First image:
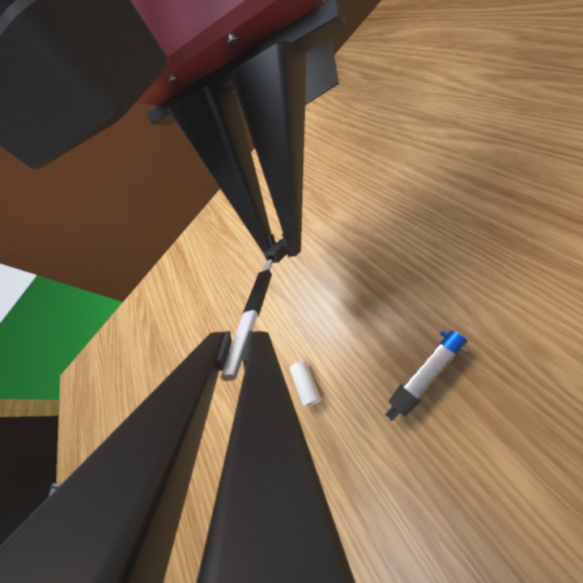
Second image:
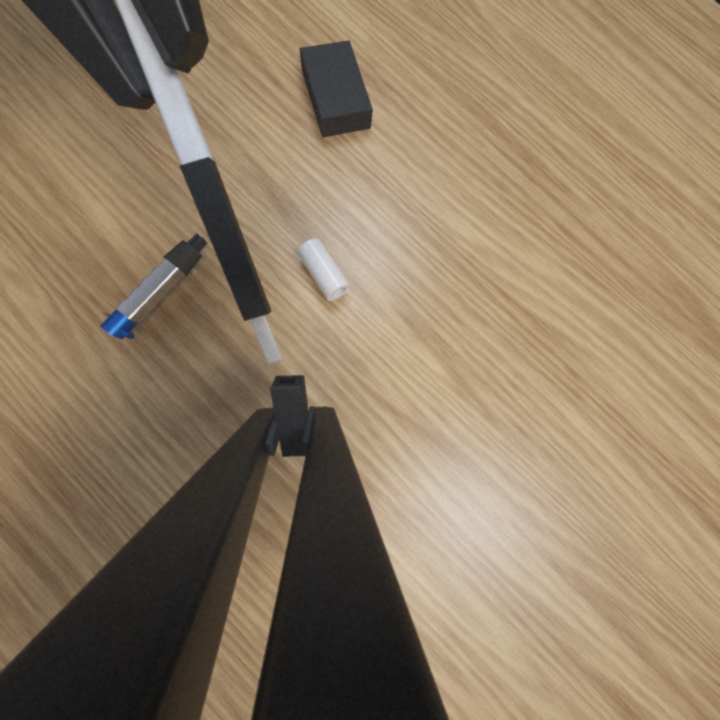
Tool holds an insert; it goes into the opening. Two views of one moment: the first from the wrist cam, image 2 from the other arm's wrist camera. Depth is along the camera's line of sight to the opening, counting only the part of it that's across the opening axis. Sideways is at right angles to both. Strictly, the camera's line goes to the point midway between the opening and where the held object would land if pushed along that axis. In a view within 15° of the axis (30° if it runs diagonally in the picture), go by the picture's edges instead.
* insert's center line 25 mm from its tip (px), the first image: (260, 287)
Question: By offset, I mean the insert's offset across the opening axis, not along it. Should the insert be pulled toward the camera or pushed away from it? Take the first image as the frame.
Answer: pushed
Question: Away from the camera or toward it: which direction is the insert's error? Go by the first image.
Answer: Toward the camera.
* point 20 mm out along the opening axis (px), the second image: (276, 307)
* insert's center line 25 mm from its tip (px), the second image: (236, 261)
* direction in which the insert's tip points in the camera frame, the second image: [0.26, 0.90, 0.36]
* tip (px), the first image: (269, 262)
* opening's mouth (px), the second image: (287, 380)
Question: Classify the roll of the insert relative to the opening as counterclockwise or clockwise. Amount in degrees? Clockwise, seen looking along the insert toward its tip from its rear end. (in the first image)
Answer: Unclear from this view: somewhere between 17° clockwise and 13° counterclockwise. I'd look again from closer, or from another side.
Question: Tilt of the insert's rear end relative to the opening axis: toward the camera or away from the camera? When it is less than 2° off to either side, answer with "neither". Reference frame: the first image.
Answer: toward
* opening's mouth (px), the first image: (271, 258)
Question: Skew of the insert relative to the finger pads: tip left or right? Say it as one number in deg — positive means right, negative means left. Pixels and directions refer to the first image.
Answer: 7
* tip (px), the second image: (276, 361)
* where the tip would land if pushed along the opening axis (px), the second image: (279, 381)
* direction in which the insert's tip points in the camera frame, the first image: [0.10, -0.61, 0.79]
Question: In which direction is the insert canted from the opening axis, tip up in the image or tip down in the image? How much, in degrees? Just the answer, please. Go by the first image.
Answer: up, 13°
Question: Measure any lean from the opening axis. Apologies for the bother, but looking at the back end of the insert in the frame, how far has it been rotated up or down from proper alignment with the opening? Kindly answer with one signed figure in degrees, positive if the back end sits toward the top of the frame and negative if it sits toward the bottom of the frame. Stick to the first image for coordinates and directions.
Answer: -13°
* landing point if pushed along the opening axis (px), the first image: (274, 257)
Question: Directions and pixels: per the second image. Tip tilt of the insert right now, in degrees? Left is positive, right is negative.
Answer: -12°
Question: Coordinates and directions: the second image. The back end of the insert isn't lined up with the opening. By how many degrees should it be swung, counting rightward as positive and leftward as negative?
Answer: +12°
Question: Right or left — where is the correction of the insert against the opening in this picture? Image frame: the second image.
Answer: Right
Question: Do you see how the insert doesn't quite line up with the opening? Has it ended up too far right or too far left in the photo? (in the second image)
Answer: It's ended up too far left.
